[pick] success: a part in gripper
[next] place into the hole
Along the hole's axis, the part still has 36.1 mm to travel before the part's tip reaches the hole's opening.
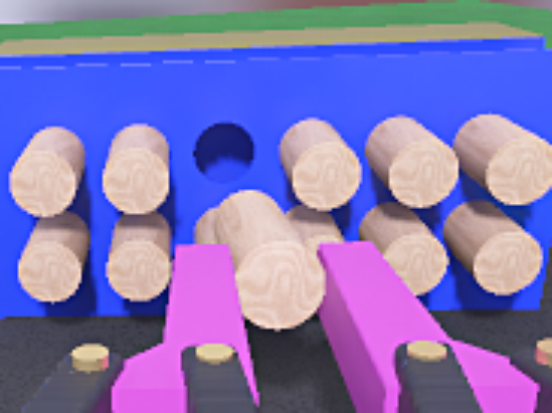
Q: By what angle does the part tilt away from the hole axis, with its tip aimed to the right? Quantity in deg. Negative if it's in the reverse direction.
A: -1
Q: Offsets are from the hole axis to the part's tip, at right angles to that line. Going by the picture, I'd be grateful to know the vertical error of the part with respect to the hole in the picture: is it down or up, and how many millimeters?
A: Down, 7.7 mm
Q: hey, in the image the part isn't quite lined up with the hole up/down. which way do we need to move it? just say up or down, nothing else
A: up
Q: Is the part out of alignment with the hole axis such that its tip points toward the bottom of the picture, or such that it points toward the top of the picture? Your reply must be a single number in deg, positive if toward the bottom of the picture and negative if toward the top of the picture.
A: 5
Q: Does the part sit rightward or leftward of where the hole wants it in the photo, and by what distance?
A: Rightward, 3.6 mm
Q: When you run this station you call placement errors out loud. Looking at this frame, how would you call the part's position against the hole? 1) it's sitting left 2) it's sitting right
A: 2
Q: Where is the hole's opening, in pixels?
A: (224, 153)
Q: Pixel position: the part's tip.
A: (247, 225)
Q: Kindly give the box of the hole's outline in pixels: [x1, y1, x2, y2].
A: [193, 122, 254, 183]
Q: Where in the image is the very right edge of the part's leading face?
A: (282, 225)
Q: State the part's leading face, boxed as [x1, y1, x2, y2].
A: [213, 190, 282, 258]
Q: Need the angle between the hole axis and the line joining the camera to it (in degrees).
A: 13 degrees
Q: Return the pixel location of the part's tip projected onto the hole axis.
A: (233, 190)
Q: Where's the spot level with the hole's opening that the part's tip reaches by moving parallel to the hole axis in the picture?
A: (236, 183)
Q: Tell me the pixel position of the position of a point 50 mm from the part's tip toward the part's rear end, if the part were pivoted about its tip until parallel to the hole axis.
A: (270, 311)
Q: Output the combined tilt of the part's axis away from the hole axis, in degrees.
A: 6 degrees
